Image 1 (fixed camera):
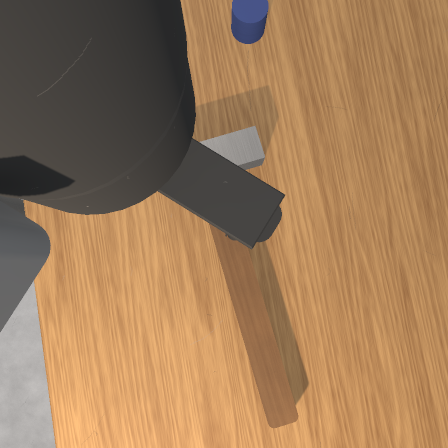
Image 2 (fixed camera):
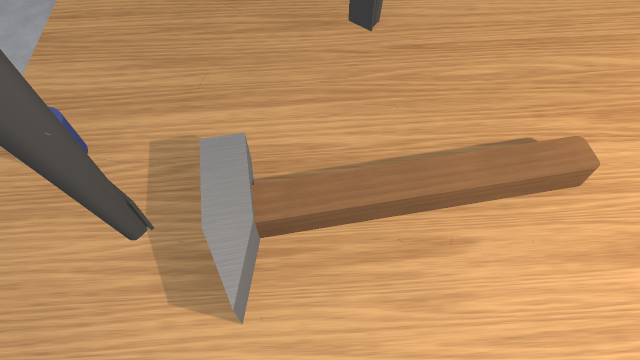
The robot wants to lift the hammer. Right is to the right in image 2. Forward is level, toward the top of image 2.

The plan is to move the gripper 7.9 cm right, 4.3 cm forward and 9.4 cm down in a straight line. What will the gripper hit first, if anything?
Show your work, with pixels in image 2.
Path of the gripper's tip: (267, 107) to (426, 160)
Height above the table: 15.1 cm to 5.7 cm
Nothing is in the way.
Answer: Nothing
